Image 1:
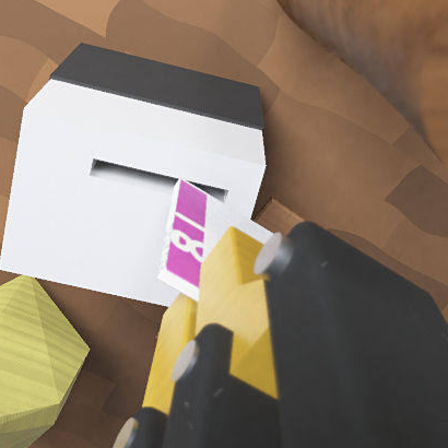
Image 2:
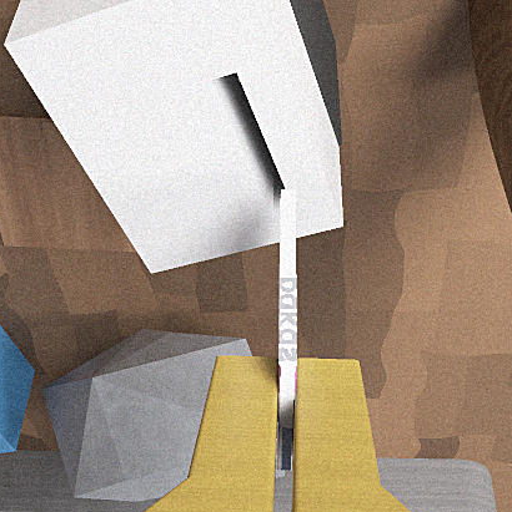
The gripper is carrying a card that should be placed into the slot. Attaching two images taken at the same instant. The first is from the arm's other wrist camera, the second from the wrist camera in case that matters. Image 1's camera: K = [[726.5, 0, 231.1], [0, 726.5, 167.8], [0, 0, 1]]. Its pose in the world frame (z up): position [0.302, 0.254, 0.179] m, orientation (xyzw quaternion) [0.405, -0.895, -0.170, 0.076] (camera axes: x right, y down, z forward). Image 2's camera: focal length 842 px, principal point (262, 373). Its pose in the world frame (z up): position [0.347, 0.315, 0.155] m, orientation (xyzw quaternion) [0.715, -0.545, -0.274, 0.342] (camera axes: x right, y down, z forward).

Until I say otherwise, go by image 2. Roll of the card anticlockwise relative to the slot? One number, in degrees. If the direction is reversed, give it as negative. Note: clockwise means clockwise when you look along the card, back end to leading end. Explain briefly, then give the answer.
Across its leading end, its midline runs from (279, 250) to (293, 250)
Matched to the slot, that would run from (280, 251) to (293, 248)
So it's rolled about 19° clockwise
=> -19
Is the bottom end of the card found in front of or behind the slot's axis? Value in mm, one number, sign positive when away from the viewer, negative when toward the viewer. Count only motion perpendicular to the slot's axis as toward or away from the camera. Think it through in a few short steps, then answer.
Image 2: leading end at (286, 250), slot at (256, 150)
Image 1: leading end at (234, 216), slot at (159, 183)
Let g be the gap along the axis, d the offset away from image 2's camera, and s the offset to the right in image 2
s ≈ 4.7 mm
In image 2 it looks 14.6 mm out along the axis: 0.6 g + 0.8 d - 0.02 s = 14.6
In image 1 it looks 14.4 mm across the axis (right is positive): 0.94 d + 0.33 s = 14.4
Solving: g = 6.3 mm, d = 13.7 mm
=> 13.7
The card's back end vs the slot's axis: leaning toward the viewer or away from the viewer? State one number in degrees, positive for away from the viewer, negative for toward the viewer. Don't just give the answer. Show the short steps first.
Leading end at (286, 250)
30 mm back along its center line: (286, 410)
If it were straight, that would be at (286, 410)
The difference has a component of 0.6 px away from the viewer
At about 4.43 px/mm, that's 0.6 / 4.43 = 0.1 mm
Its back end leans asin(0.1 / 30) = 0° that way
=> 0
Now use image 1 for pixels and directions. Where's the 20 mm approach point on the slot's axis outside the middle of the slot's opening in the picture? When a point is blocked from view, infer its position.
(147, 231)
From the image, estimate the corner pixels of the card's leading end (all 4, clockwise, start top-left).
(180, 177), (293, 245), (286, 253), (174, 186)
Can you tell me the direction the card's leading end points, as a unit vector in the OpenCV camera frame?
[0.00, -0.37, 0.93]
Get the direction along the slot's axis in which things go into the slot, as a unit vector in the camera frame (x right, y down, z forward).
[0.00, -0.37, 0.93]
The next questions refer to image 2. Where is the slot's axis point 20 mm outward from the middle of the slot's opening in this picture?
(252, 246)
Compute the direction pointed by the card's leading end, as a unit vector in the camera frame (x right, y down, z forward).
[0.02, -0.79, 0.61]
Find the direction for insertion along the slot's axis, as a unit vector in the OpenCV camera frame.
[0.02, -0.79, 0.62]
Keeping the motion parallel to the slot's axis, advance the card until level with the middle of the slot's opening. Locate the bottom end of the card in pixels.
(286, 221)
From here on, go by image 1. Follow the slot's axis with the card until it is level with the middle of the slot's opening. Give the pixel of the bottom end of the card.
(234, 201)
